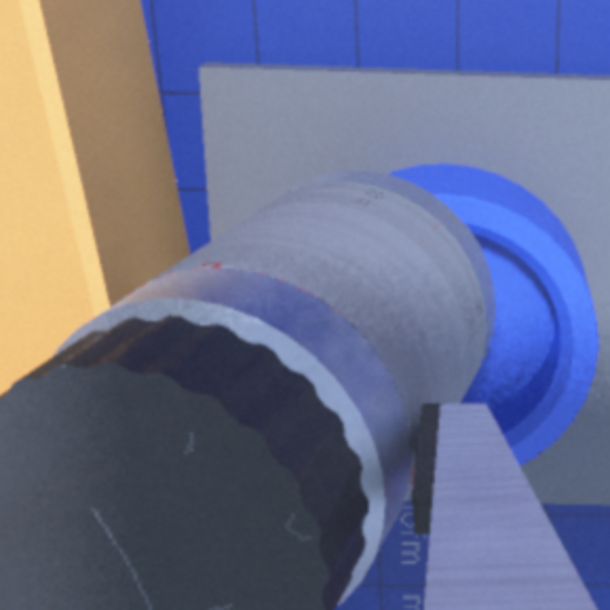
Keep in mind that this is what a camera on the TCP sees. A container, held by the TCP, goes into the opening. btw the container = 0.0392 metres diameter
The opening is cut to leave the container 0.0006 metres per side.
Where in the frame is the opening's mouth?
(440, 348)
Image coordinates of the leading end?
(372, 294)
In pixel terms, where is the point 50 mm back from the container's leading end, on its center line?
(235, 441)
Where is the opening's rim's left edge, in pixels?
(319, 329)
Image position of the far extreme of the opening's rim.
(421, 453)
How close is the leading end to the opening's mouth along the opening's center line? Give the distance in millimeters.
11.1 mm
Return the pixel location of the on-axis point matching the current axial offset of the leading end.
(437, 377)
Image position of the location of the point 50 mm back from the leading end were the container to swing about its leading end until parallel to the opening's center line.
(331, 457)
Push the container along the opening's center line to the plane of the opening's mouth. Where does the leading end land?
(378, 270)
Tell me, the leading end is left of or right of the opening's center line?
Left
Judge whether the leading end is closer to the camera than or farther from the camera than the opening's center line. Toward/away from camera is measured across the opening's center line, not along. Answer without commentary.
Closer
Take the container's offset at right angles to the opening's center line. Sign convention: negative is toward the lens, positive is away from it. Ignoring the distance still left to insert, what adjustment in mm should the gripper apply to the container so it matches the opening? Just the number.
11.9
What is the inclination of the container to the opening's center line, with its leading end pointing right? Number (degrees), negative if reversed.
12.3
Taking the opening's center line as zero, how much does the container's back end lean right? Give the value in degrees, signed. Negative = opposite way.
-12.3
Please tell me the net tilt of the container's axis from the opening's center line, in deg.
12.3 degrees
